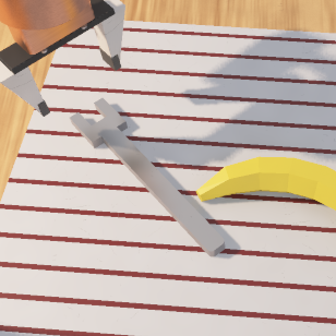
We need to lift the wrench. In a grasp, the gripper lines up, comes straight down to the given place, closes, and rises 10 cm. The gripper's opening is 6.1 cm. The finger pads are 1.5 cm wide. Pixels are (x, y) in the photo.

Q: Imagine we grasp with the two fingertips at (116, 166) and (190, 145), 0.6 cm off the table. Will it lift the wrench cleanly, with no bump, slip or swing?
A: Yes
